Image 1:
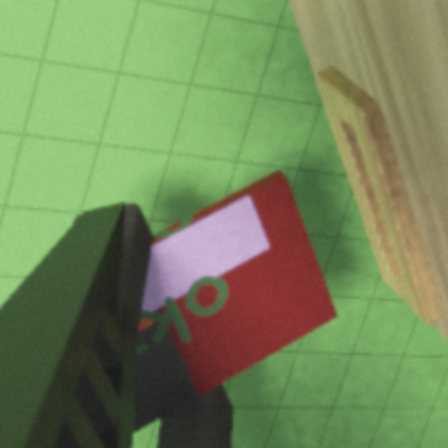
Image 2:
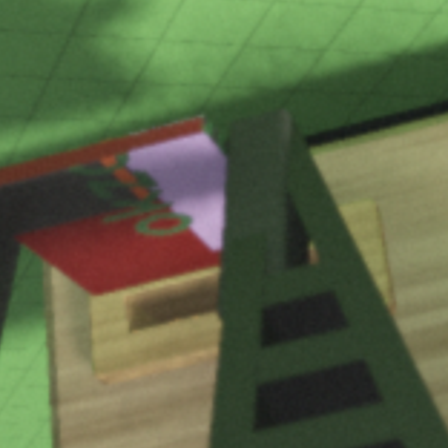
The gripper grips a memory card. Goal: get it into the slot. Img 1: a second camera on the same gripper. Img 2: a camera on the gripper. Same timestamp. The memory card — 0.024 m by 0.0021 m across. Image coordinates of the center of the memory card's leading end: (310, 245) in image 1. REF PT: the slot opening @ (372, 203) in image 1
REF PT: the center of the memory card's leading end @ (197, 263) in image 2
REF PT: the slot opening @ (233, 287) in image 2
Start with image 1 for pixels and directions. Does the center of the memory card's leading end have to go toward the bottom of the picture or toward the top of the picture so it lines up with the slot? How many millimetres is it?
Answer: 0.8 mm up
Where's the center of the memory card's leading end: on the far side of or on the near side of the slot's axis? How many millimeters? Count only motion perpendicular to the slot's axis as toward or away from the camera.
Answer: 0.6 mm to the far side
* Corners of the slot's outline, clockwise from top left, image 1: (337, 115), (353, 129), (404, 286), (389, 270)
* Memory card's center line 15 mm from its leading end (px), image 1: (206, 302)
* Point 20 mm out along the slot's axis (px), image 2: (173, 230)
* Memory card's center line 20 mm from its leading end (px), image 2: (129, 200)
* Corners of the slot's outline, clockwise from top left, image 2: (124, 295), (340, 242), (346, 278), (127, 332)
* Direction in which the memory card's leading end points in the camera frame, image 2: [0.22, 0.47, 0.85]
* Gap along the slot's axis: 9.7 mm
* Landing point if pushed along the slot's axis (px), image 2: (225, 289)
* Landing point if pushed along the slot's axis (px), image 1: (374, 210)
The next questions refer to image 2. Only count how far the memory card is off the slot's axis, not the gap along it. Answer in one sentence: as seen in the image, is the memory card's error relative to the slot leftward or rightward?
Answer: Its error is leftward.
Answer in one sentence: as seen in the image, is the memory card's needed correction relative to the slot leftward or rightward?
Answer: Its needed correction is rightward.
